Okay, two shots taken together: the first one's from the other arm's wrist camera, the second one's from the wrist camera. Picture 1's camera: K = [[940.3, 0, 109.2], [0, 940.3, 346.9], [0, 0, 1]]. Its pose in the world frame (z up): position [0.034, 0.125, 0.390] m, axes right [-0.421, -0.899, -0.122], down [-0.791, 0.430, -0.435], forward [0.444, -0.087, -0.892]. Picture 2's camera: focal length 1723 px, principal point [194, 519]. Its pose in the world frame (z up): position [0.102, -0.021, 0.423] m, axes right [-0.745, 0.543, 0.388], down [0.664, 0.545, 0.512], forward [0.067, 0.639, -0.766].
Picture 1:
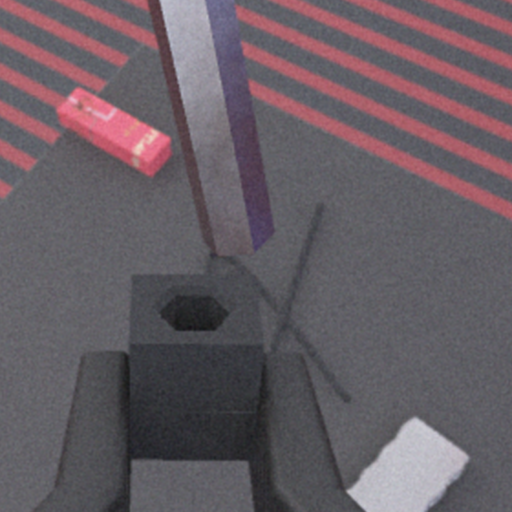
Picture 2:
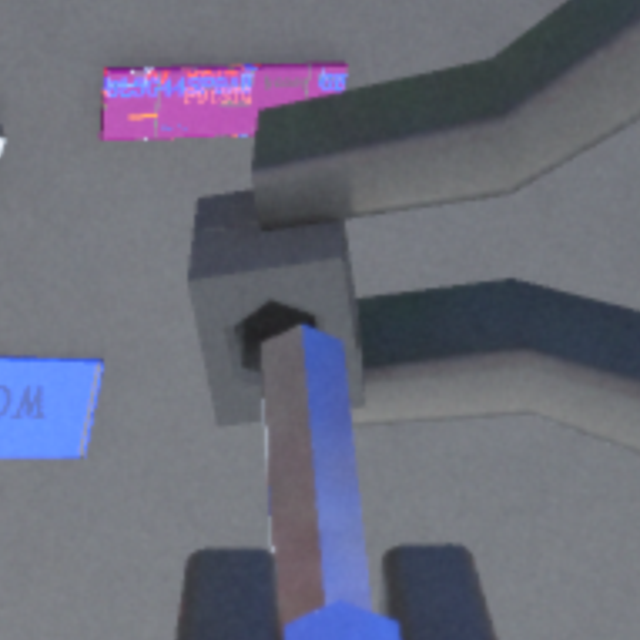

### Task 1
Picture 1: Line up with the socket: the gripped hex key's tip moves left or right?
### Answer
Left
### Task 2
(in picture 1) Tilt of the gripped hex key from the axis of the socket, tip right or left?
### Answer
Right
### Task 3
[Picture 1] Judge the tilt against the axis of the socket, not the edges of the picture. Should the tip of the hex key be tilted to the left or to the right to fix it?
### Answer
The tip should be tilted to the left.
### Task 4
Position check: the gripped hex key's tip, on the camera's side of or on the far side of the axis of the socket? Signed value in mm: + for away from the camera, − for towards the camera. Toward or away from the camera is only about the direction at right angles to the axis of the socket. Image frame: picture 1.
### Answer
-3.1
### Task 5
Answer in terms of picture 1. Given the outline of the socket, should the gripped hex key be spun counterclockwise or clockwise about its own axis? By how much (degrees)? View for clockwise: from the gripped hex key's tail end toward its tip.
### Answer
Counterclockwise, 9 degrees
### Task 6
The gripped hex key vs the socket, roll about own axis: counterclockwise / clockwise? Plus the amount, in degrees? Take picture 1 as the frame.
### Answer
Clockwise, 9 degrees
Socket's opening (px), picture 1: [194, 307]
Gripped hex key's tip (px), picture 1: [239, 240]
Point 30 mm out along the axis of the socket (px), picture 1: [202, 121]
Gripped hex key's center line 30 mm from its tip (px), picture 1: [196, 31]
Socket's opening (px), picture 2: [277, 345]
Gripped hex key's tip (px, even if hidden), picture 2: [301, 356]
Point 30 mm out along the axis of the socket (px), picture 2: [274, 485]
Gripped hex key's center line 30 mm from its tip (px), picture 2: [318, 567]
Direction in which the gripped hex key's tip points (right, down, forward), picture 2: [-0.01, -0.72, 0.69]
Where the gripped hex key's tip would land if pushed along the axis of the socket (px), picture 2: [301, 297]
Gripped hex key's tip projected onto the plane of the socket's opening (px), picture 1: [233, 322]
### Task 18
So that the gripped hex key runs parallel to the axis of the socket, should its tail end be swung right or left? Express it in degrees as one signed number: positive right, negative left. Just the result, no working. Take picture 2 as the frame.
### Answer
-3
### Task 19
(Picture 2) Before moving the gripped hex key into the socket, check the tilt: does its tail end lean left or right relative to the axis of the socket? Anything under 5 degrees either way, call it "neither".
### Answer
neither
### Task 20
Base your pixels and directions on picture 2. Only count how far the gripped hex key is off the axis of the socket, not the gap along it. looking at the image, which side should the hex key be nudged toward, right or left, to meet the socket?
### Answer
left
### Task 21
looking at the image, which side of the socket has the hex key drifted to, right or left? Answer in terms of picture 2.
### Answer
right
